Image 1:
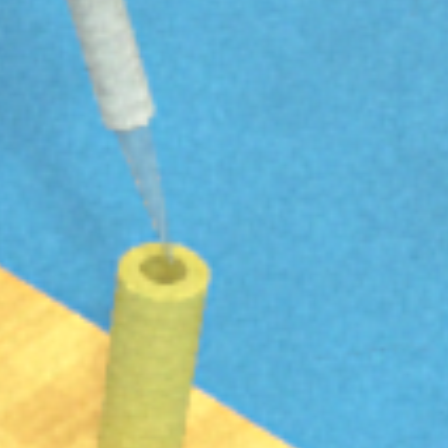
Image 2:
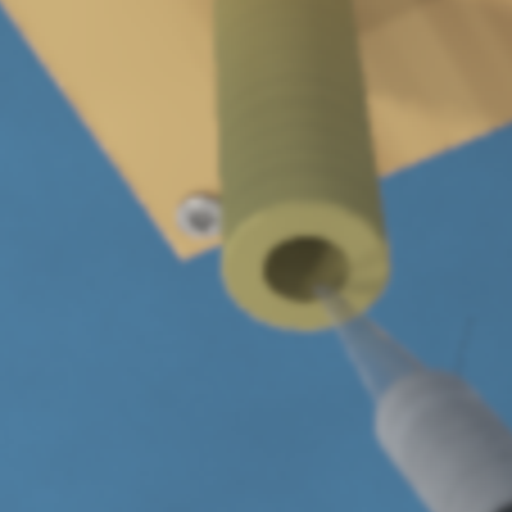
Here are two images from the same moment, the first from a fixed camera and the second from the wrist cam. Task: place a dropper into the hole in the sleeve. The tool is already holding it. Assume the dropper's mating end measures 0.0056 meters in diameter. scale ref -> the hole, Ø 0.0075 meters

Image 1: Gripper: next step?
Swing the dropper's tail end 20° right and 5° closer to the camera, pivoting on its tip. Shift the dropper 1 mm left and 2 mm closer to the camera. Then slide it straight in.
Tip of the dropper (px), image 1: (171, 260)
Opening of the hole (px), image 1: (163, 269)
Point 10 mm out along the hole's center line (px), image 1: (170, 219)
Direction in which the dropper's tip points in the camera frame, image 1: [0.32, 0.77, 0.55]
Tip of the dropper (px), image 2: (321, 287)
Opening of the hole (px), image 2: (305, 269)
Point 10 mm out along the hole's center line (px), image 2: (312, 341)
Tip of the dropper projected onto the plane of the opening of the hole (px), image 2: (321, 285)
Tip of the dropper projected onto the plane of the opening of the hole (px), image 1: (171, 262)
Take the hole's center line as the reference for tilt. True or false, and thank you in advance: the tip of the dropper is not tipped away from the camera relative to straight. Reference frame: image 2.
False
